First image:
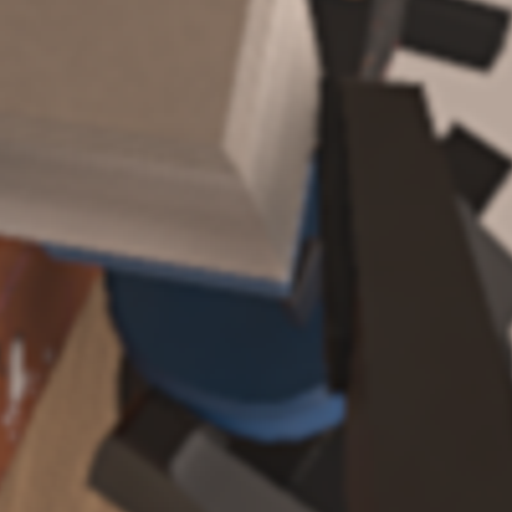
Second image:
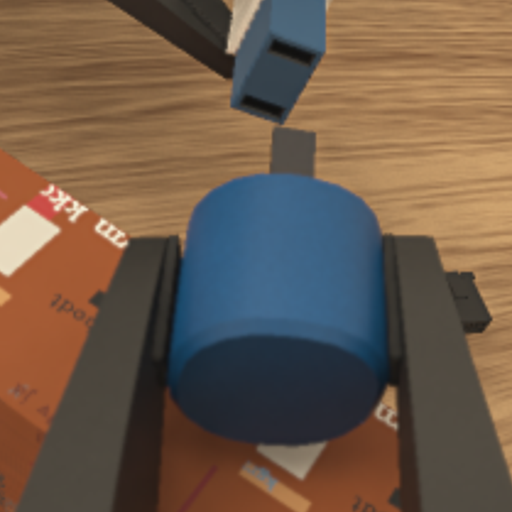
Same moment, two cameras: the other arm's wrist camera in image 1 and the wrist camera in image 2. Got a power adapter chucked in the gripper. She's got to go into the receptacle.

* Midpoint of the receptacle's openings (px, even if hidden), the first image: (183, 213)
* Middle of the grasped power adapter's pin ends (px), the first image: (233, 242)
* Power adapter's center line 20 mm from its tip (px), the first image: (251, 279)
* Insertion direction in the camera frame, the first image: [-0.06, -0.17, -0.98]
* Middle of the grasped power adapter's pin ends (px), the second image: (286, 161)
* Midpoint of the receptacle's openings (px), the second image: (276, 80)
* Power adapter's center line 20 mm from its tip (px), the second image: (281, 259)
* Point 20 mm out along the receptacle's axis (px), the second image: (271, 158)
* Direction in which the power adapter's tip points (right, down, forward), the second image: [-0.01, -0.79, 0.61]
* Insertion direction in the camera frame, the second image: [-0.02, -0.78, 0.62]
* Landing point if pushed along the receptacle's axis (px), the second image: (290, 78)
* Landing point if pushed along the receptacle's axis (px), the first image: (206, 192)
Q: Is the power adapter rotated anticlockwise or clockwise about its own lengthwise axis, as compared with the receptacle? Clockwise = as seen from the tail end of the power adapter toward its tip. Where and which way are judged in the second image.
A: Anticlockwise
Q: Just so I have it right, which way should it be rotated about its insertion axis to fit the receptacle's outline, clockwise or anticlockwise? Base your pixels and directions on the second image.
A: Clockwise
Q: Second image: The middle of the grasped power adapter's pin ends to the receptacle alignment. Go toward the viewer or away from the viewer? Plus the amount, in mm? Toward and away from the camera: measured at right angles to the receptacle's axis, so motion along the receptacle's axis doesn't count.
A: 0.6 mm away
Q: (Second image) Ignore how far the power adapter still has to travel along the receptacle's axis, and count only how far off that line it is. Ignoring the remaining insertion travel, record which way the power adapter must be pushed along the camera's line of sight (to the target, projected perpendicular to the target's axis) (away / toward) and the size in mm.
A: Away, 0.6 mm
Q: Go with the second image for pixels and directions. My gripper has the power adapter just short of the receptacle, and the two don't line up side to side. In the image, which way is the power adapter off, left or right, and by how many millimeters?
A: Right, 2.3 mm
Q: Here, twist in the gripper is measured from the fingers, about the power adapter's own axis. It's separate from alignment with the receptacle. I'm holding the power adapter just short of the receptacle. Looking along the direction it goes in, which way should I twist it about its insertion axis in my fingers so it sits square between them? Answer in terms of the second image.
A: Counterclockwise
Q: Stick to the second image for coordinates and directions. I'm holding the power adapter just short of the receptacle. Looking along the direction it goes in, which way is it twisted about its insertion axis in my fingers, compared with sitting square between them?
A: Clockwise
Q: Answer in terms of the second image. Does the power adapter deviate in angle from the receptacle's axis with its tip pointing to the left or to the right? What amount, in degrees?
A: 0 deg
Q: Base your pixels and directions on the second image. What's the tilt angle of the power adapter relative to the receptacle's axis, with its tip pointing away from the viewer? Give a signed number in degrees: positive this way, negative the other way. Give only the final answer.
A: -1
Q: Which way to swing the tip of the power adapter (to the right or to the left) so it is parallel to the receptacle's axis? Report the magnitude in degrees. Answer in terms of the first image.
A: 1 deg left
